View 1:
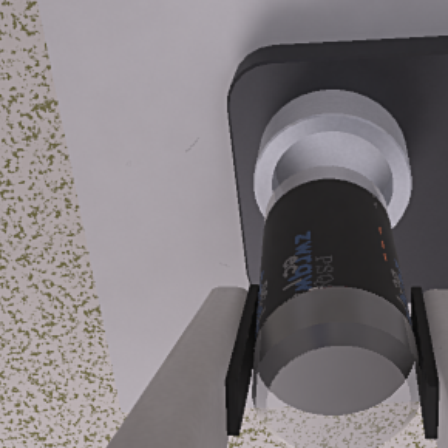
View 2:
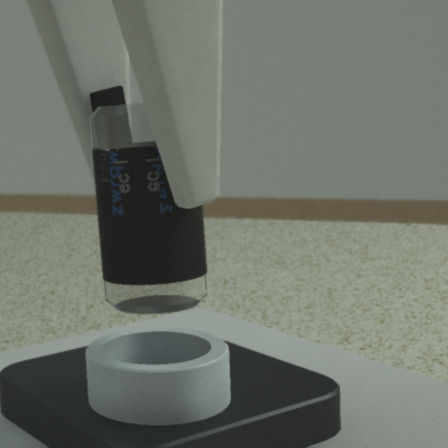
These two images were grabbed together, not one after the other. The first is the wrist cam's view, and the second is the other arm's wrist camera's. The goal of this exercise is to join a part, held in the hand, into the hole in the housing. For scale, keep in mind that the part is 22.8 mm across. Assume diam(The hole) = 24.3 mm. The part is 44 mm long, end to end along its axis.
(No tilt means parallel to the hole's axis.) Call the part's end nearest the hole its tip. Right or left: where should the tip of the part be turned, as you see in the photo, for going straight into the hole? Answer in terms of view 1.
right
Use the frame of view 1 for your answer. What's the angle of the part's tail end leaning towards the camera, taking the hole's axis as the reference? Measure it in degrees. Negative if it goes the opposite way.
0
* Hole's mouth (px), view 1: (332, 186)
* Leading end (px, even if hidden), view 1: (326, 214)
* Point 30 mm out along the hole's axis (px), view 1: (331, 282)
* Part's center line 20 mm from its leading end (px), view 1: (330, 282)
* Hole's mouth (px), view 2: (156, 347)
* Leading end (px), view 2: (156, 304)
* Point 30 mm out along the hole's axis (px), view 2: (149, 215)
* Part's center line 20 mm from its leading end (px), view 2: (149, 214)
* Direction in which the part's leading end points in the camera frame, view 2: [0.09, 0.99, 0.10]
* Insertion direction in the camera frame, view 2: [0.07, 0.99, 0.14]
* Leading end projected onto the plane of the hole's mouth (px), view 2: (159, 348)
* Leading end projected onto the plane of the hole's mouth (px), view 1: (326, 186)
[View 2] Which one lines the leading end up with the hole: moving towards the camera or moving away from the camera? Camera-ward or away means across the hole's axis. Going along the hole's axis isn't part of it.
Away
